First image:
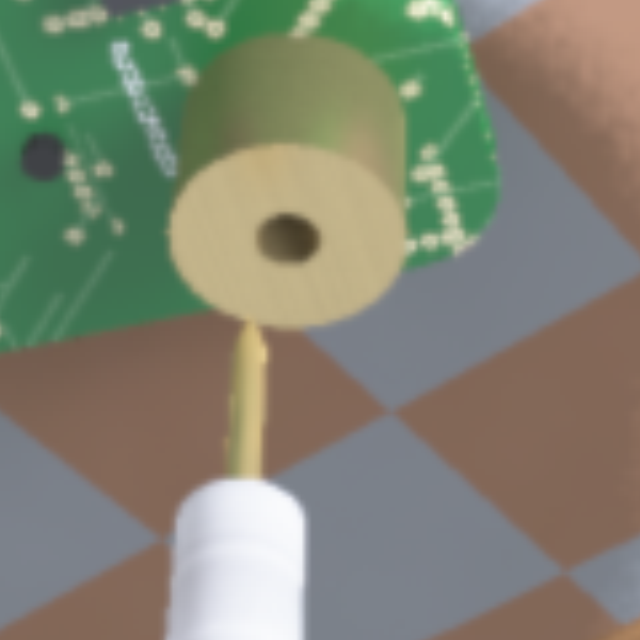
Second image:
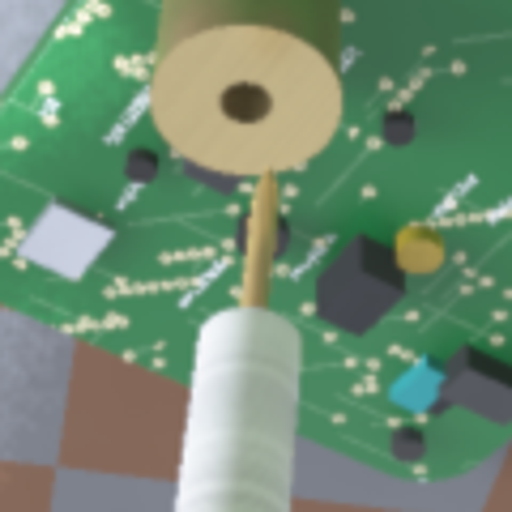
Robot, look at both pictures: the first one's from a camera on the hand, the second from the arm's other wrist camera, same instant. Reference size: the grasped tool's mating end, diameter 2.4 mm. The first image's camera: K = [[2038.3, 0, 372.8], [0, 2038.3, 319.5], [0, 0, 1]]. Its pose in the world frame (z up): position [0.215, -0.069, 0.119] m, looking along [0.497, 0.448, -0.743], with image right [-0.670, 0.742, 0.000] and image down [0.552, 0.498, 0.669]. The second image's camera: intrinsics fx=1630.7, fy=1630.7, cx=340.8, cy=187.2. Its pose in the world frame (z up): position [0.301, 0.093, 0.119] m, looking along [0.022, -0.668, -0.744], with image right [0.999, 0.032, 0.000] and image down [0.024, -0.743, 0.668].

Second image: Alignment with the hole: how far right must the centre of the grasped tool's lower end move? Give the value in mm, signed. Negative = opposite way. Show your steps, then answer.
Tip at (269, 168), hole at (246, 103)
Gap along the axis ≈ 8.1 mm
Pushed straight in, it lands at (272, 113)
Its miss has a component of 26.6 px right
Scale that way ≈ 10.37 px/mm
Offset = 26.6 / 10.37 = 2.6 mm
Answer: -2.6

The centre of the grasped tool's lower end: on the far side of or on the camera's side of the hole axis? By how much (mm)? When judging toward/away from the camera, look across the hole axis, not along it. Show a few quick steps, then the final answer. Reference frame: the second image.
The second image: tip at (269, 168), hole at (246, 103)
The first image: tip at (251, 319), hole at (288, 239)
Let g be the gap along the axis, d the offset away from the second image's camera, and s the offset to the right in the second image
s ≈ 2.6 mm
In the second image it looks 5.9 mm out along the axis: 0.63 g + 0.78 d - 0.01 s = 5.9
In the first image it looks 6.1 mm out along the axis: 0.64 g - 0.5 d + 0.58 s = 6.1
Solving: g = 8.0 mm, d = 1.1 mm
Answer: far side, 1.1 mm

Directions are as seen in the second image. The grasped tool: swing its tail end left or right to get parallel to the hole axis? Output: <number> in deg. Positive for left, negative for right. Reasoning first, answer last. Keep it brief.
Tip at (269, 168)
30 mm back along its center line: (242, 421)
If it were straight, that would be at (257, 417)
The difference has a component of 14.4 px left
At about 12.58 px/mm, that's 14.4 / 12.58 = 1.1 mm
Its tail end leans asin(1.1 / 30) = 2° that way, so its tip points right
Answer: -2

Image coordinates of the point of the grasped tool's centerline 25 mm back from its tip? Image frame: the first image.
(238, 561)

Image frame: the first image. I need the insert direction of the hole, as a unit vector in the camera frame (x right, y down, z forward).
[0.00, -0.67, 0.74]

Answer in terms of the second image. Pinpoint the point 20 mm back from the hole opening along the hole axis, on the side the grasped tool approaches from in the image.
(236, 247)

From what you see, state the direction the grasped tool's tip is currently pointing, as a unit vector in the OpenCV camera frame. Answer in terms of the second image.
[0.04, -0.68, 0.73]

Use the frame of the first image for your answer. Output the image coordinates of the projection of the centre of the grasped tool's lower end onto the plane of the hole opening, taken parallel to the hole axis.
(255, 250)

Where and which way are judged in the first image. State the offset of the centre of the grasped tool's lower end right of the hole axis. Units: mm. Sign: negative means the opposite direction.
-2.5
